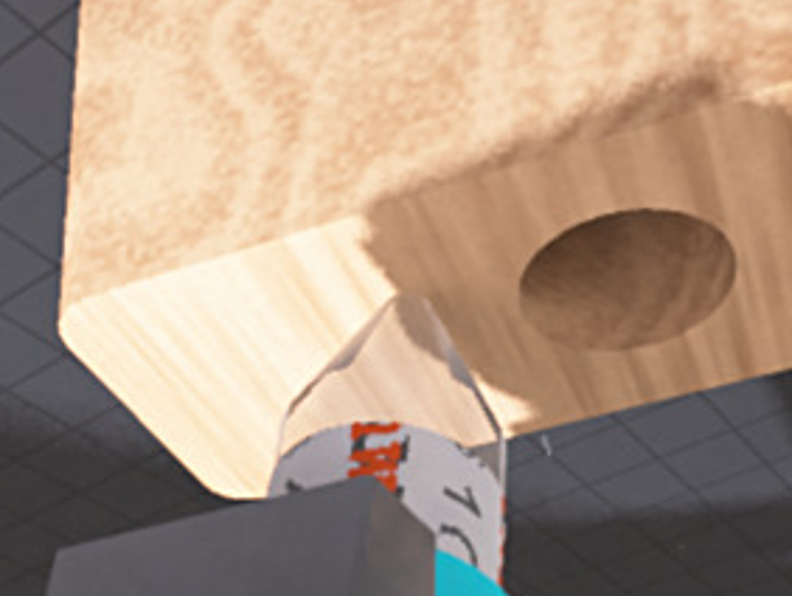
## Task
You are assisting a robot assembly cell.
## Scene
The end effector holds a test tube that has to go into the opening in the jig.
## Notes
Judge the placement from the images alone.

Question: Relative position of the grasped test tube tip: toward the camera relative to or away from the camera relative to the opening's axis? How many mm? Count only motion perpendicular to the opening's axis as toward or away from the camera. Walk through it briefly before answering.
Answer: Tip at (407, 313), opening at (626, 285)
Gap along the axis ≈ 4.2 mm
Pushed straight in, it lands at (405, 272)
Its miss has a component of 40.5 px toward the camera
Scale that way ≈ 7.7 px/mm
Offset = 40.5 / 7.7 = 5.3 mm
Answer: 5.3 mm toward
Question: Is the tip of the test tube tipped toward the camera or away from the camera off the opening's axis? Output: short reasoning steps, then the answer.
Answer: If it were straight, the test tube would be seen about 52° from end-on
It's seen about 40° from end-on
Its back end leans 52 - 40 = 12° toward the camera, so its tip points away from the camera
Answer: away
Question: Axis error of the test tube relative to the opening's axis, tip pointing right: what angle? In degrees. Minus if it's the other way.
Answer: 5
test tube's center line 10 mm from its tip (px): (397, 398)
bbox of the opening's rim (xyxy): [518, 208, 737, 351]
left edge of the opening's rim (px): (517, 298)
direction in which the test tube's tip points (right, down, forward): [0.09, -0.81, 0.58]
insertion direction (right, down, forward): [-0.04, -0.91, 0.41]
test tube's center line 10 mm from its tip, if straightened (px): (413, 415)
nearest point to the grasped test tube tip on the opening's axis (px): (631, 325)
